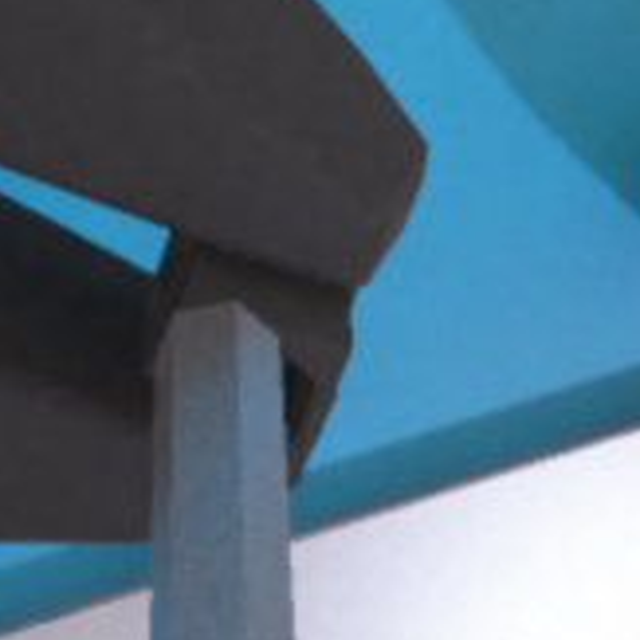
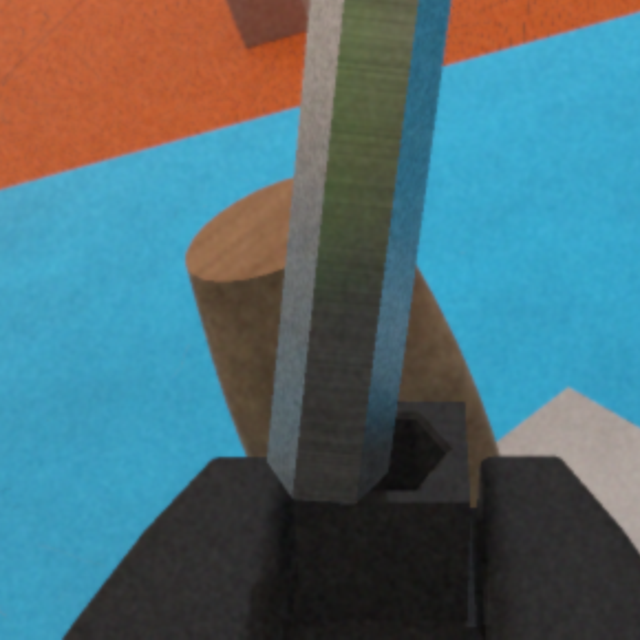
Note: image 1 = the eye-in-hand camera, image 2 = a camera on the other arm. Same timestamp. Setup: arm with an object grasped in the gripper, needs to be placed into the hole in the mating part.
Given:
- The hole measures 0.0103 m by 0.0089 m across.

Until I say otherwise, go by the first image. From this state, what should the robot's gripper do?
Tilt the object's back end 3 degrees left and 8 degrees to the near side, pivoting on its leading end. Move the object 2.8 mm right and 5.4 mm to the far side. Then slide it straight in.
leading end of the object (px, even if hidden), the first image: (216, 344)
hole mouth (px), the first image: (250, 398)
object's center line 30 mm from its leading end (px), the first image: (221, 625)
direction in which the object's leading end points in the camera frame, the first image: [-0.05, -0.60, 0.80]
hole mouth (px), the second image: (384, 449)
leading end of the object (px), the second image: (327, 472)
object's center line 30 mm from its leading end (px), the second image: (367, 122)
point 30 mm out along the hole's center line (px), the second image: (381, 123)
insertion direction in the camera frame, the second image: [-0.01, 0.92, 0.40]
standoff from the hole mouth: 1.2 mm
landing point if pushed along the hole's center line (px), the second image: (327, 484)
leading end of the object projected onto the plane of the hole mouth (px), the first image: (217, 337)
